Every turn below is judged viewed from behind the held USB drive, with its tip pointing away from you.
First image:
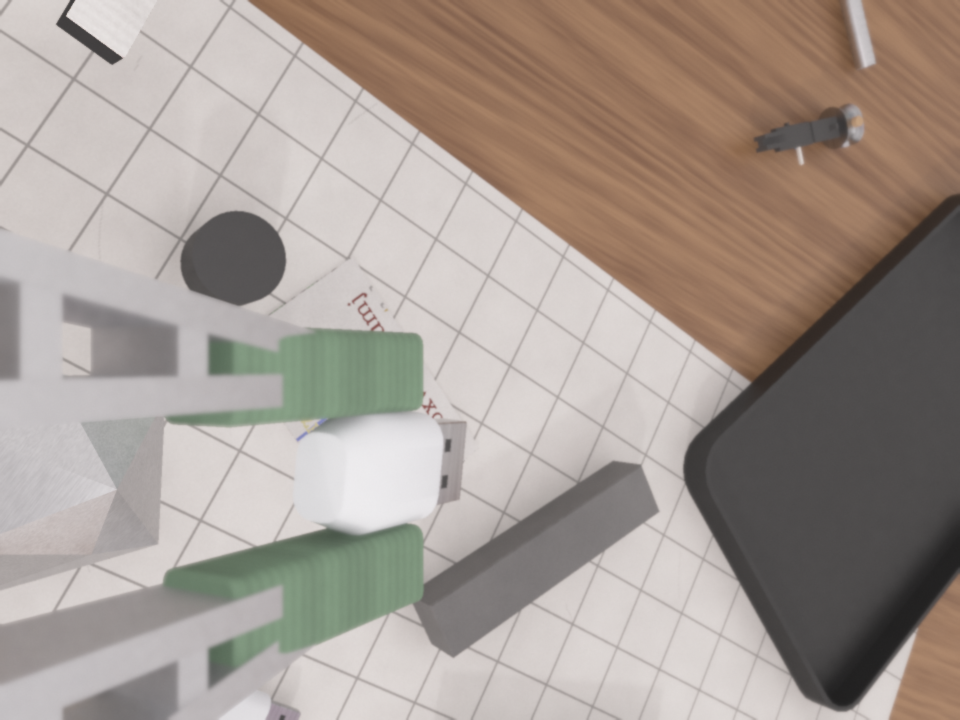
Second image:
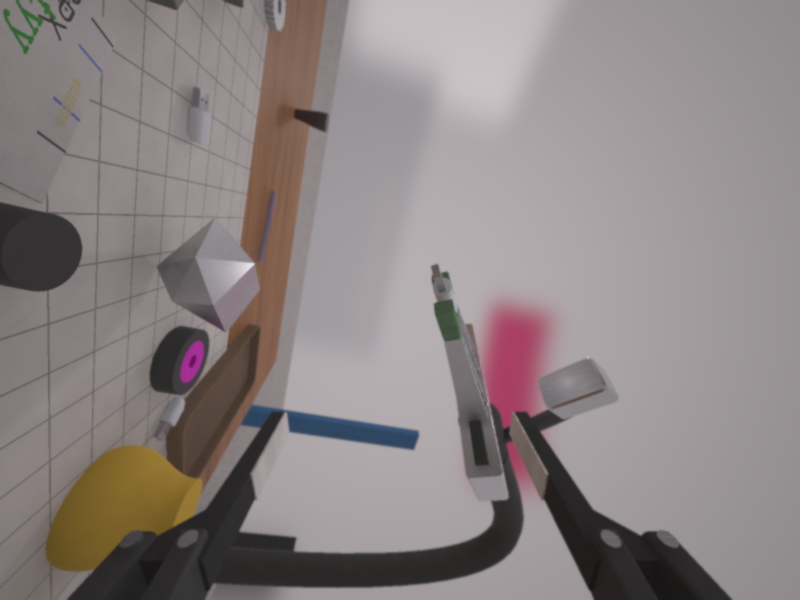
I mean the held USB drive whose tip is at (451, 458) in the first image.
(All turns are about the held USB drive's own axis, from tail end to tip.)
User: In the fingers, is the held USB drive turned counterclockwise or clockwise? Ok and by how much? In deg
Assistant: Clockwise, 5°
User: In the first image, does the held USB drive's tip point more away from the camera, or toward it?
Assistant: Away
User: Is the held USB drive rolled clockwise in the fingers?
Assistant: Yes
